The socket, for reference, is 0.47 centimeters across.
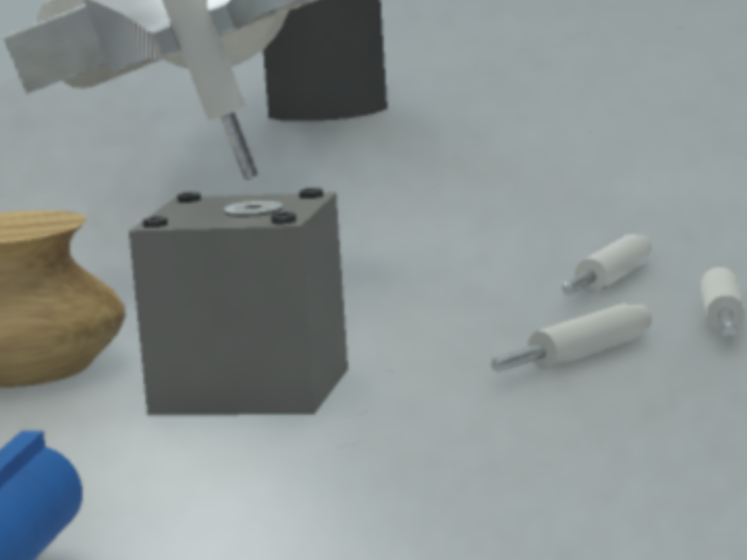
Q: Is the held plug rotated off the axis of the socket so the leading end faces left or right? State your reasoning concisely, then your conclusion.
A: Leading end at [252, 178]
30 mm back along its center line: [209, 67]
If it were straight, that would be at [242, 59]
The difference has a component of 33.6 px left
At about 3.98 px/mm, that's 33.6 / 3.98 = 8.4 mm
Its top leans asin(8.4 / 30) = 16° that way, so its leading end points right
Final answer: right
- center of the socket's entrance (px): [253, 206]
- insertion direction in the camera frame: [0.08, 0.95, 0.32]
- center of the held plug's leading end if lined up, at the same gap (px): [251, 177]
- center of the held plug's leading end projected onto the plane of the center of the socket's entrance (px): [254, 207]
